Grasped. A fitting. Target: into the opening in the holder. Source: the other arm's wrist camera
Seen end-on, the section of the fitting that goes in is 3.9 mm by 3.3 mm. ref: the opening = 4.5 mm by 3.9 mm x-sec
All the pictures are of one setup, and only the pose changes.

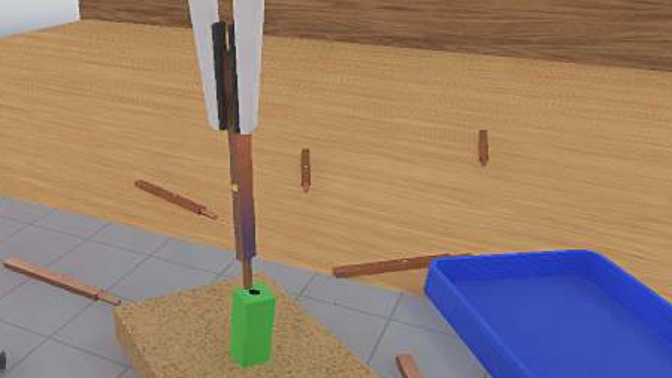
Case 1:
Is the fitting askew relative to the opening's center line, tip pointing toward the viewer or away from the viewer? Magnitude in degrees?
2.3 degrees away
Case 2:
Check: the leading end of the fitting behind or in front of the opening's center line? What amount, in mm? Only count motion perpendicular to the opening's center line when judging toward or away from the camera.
1 mm in front
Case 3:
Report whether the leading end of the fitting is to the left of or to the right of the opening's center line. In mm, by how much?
3 mm left
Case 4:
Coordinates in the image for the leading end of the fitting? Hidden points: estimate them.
[247, 288]

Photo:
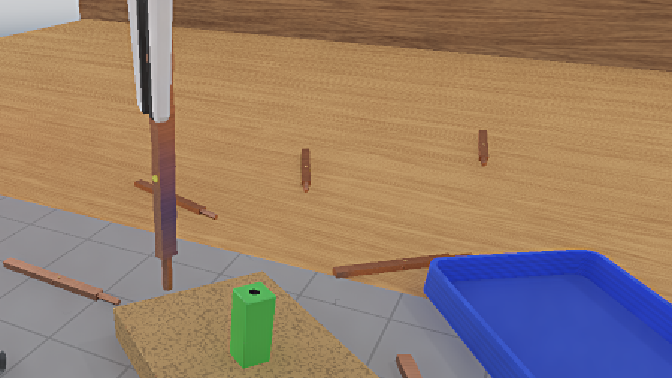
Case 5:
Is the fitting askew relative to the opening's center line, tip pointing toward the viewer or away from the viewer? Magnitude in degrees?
0.0 degrees
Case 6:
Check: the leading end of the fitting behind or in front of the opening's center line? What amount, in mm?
14 mm in front
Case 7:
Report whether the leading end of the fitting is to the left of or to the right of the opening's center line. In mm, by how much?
32 mm left
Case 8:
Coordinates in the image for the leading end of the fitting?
[167, 288]

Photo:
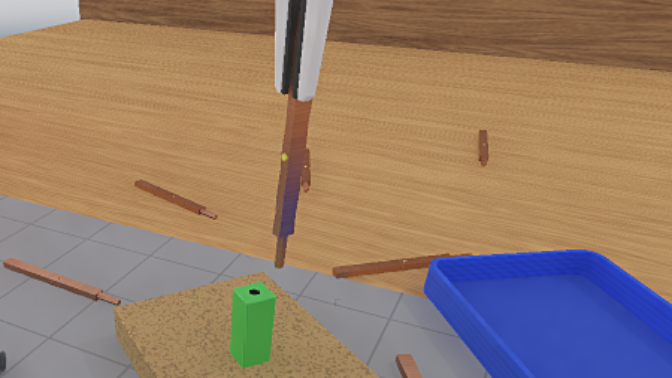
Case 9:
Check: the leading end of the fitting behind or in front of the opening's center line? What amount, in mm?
2 mm behind
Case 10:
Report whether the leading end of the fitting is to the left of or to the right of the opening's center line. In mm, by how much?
8 mm right
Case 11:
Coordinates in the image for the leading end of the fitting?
[278, 266]

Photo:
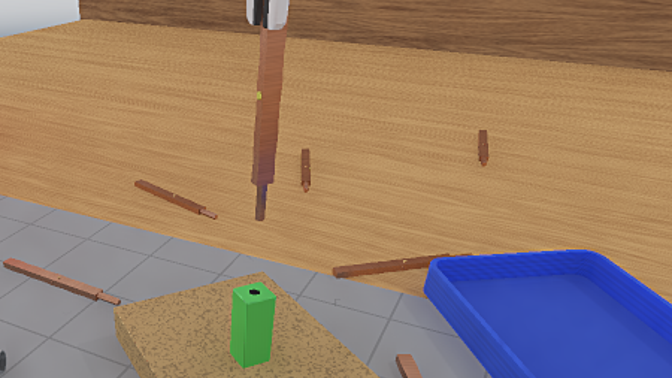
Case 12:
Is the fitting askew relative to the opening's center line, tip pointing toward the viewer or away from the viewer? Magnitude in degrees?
0.0 degrees
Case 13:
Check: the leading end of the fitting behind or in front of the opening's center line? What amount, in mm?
0 mm
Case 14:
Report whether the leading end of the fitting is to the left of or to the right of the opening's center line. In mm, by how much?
0 mm
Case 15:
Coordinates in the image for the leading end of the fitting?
[259, 219]

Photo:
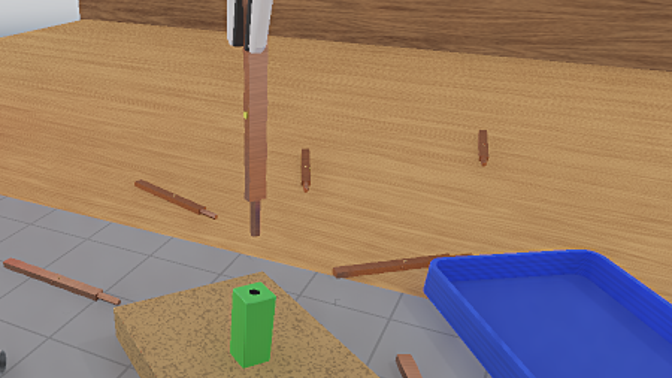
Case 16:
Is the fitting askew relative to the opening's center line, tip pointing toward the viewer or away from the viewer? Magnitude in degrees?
5.0 degrees toward
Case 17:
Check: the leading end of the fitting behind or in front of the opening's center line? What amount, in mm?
1 mm behind
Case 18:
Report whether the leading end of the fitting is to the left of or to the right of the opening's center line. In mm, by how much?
1 mm left
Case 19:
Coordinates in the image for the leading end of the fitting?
[255, 235]

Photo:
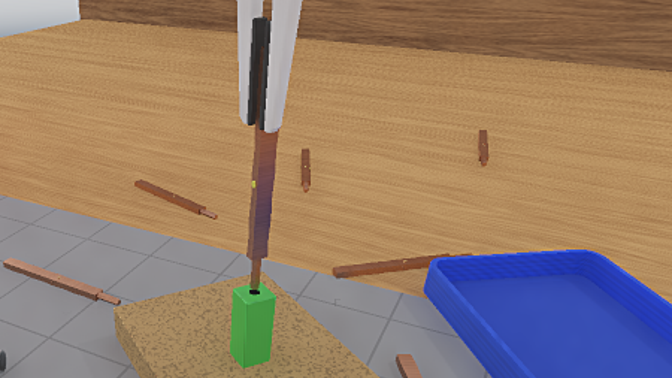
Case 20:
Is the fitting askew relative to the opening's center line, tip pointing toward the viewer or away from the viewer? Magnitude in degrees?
0.2 degrees toward
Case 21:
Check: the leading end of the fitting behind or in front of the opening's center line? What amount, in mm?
0 mm
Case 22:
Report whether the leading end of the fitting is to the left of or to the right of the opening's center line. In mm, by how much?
0 mm
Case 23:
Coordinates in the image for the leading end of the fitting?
[254, 287]

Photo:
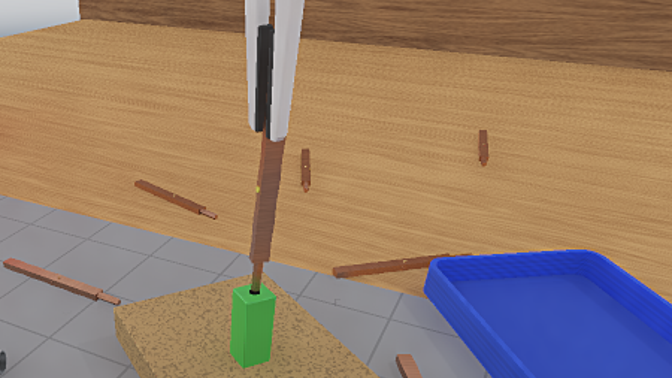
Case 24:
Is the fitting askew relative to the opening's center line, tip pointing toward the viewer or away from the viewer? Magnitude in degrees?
3.3 degrees away
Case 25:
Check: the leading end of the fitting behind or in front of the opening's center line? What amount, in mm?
1 mm behind
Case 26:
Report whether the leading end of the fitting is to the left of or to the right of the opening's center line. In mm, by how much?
0 mm
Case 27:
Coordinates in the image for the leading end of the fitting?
[255, 289]

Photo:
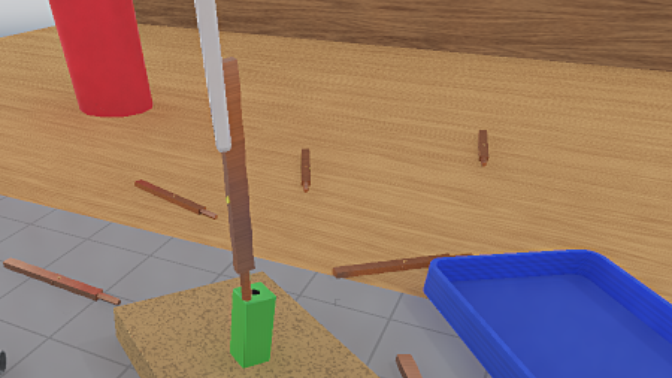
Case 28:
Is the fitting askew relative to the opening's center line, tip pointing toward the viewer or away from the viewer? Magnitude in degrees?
4.9 degrees away
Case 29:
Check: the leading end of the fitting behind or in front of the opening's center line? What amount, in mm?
8 mm in front
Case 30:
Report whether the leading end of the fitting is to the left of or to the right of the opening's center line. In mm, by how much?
2 mm left
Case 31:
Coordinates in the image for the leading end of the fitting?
[247, 298]
